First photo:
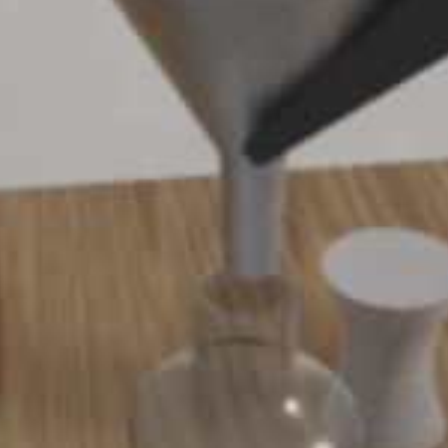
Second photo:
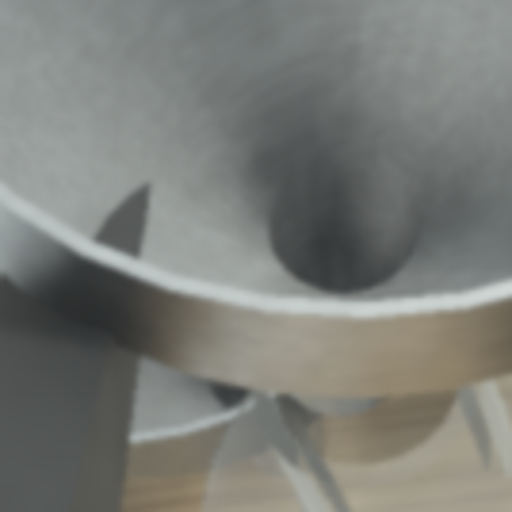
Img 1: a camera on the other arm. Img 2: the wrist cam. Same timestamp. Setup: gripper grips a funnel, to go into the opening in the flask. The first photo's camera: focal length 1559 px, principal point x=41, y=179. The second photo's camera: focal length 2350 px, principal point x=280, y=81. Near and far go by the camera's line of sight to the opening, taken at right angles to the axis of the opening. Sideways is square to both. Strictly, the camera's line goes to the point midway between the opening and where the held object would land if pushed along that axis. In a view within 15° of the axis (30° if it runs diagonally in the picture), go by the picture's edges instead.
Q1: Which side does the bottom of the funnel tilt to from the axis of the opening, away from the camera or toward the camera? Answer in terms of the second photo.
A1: away
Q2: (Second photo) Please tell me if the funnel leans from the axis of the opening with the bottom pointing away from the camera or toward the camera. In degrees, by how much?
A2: away, 5.9°
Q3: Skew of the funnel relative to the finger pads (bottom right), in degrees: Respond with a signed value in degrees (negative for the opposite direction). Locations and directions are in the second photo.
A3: 0.9
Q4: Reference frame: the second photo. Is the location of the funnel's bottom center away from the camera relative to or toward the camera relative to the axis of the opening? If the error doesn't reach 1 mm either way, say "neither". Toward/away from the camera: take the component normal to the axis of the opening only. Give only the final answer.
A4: neither
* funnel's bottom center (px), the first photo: x=250, y=268
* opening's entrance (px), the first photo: x=245, y=289
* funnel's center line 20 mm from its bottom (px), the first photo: x=252, y=165
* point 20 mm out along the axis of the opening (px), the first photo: x=246, y=198
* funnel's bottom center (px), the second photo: x=339, y=357
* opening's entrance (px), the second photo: x=367, y=376
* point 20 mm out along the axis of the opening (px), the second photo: x=314, y=264
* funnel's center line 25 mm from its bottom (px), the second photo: x=342, y=210
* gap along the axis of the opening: 5 mm
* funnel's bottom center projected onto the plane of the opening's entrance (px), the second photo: x=353, y=386
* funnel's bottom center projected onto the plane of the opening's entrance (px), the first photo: x=249, y=292
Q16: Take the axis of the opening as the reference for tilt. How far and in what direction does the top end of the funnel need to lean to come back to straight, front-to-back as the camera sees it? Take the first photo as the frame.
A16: 12.5° toward the camera
